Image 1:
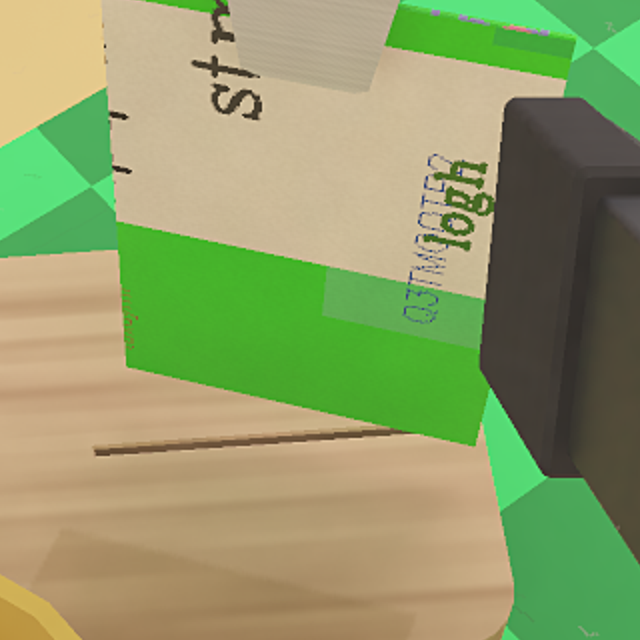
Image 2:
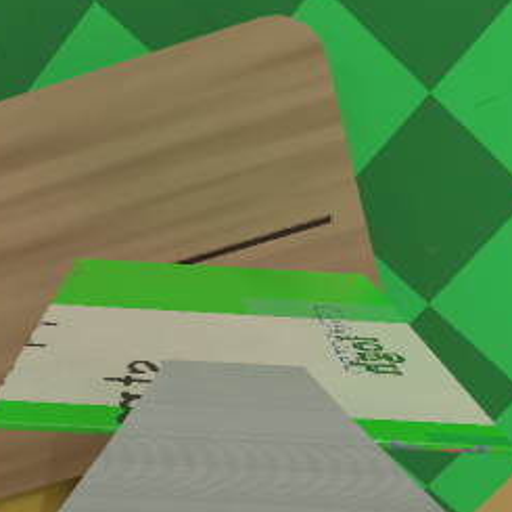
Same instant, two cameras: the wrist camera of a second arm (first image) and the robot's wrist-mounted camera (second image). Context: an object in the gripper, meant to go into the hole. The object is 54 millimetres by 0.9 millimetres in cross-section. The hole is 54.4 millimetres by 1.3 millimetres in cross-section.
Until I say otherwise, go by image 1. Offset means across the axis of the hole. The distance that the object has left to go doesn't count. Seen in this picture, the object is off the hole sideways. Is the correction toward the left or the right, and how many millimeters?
Toward the left, 4.3 mm

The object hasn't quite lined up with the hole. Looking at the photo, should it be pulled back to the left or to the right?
It should be pulled back to the left.

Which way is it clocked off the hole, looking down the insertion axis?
Clockwise

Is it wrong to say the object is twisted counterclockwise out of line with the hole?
Yes
